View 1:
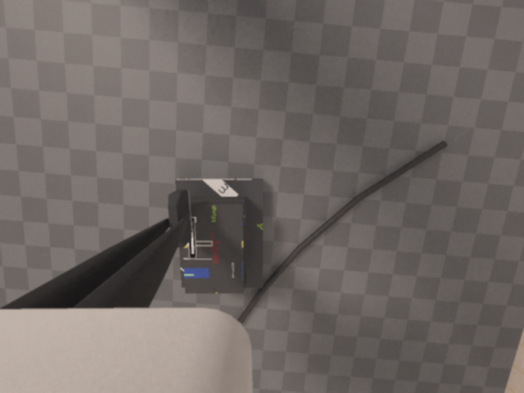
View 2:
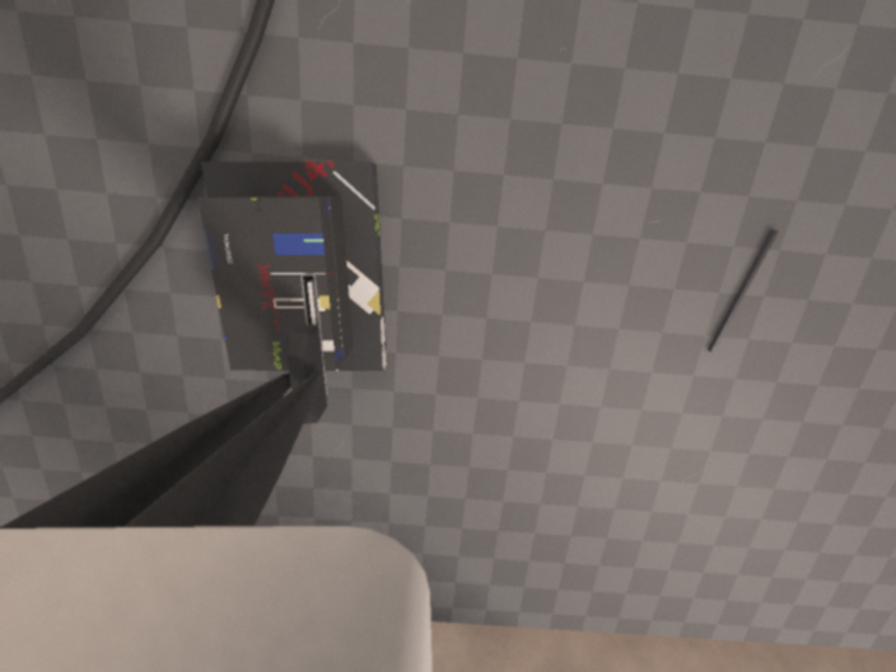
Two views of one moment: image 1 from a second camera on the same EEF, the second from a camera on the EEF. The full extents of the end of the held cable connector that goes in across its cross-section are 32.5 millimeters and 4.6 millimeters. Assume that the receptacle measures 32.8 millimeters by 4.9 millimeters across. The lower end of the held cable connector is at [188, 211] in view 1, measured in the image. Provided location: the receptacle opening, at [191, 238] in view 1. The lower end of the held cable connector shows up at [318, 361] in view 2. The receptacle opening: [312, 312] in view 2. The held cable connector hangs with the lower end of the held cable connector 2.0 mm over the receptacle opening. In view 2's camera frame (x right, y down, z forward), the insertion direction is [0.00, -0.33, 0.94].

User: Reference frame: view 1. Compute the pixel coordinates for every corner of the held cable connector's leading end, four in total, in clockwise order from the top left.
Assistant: [183, 191], [189, 190], [192, 232], [187, 232]
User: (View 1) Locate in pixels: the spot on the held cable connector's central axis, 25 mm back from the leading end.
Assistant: [175, 222]
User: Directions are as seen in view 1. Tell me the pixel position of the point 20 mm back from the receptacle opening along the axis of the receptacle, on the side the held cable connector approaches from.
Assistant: [183, 248]
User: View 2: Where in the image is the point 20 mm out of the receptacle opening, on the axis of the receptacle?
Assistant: [295, 327]
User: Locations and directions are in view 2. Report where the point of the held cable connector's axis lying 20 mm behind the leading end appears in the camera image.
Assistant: [304, 378]
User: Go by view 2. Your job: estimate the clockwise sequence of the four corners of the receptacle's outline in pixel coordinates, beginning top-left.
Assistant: [302, 274], [313, 274], [321, 348], [310, 348]
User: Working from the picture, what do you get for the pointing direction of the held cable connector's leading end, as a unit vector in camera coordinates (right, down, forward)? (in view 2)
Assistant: [-0.02, -0.28, 0.96]
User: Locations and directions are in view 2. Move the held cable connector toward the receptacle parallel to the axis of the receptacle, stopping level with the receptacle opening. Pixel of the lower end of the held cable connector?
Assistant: [320, 359]
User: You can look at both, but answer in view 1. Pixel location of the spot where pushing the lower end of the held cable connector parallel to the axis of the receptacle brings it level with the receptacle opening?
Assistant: [188, 211]
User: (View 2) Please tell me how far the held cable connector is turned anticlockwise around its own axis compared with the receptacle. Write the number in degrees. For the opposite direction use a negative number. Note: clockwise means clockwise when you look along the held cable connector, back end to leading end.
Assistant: 1
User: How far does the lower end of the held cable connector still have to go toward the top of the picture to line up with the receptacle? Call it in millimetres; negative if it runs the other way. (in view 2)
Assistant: 22
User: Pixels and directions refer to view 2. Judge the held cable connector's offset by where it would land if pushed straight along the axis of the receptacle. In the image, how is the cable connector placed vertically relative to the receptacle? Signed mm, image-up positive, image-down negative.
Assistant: -22 mm
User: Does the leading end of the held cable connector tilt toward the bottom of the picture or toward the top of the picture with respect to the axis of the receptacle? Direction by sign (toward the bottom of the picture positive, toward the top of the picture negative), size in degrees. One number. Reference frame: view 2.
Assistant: 3
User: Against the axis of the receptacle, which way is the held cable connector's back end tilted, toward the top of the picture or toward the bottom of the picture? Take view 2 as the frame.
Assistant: Up
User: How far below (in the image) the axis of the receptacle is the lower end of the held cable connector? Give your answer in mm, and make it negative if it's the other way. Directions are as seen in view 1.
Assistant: -22
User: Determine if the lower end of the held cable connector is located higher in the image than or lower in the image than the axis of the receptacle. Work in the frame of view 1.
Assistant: Higher
